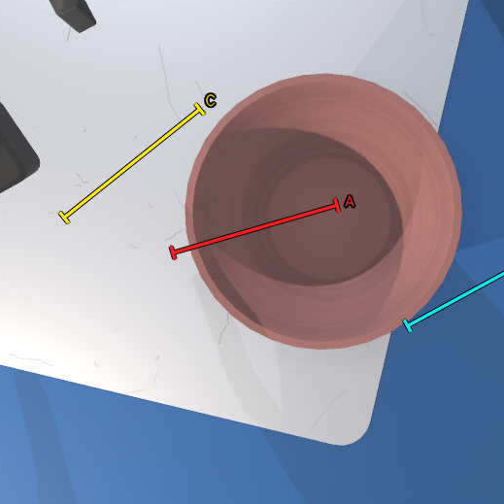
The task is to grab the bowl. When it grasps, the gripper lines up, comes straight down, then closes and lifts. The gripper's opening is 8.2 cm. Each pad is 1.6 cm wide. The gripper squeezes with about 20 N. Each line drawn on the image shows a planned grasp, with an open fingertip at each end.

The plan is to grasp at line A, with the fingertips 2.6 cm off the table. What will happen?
It swings in the fingers, since they grip too far from its center of mass.
